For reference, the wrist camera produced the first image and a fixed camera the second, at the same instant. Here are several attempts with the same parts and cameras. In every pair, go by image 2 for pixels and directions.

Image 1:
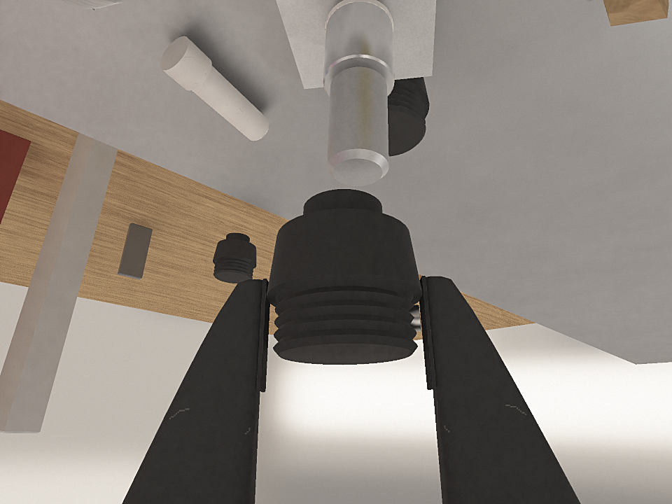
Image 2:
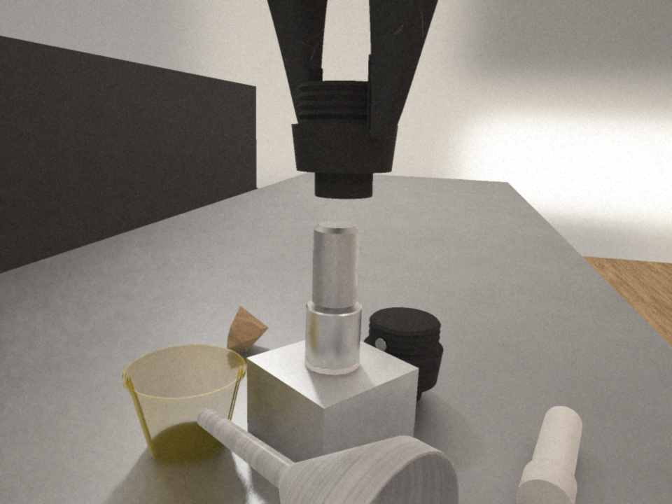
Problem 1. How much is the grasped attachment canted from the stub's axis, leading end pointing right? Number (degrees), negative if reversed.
1
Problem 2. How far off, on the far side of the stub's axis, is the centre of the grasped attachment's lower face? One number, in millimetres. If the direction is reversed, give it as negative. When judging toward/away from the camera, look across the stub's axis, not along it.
-4
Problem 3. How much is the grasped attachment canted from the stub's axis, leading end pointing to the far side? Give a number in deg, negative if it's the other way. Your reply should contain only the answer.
-2
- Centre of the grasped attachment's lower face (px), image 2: (343, 195)

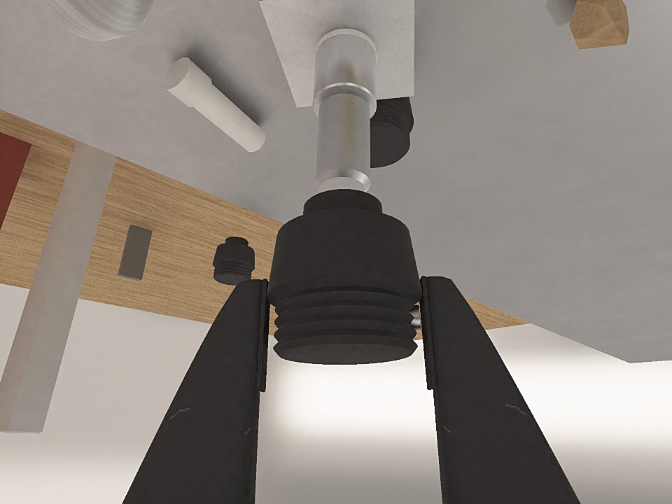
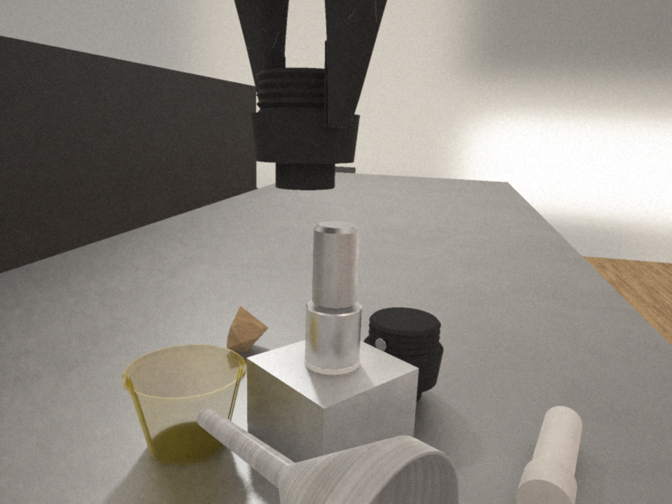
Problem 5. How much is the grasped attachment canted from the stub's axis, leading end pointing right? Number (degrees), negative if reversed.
1
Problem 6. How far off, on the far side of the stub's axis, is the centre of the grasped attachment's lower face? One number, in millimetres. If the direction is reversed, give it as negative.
-8
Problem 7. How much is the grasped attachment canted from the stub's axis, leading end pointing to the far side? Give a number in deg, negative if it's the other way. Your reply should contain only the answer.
-2
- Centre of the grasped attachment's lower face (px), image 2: (305, 187)
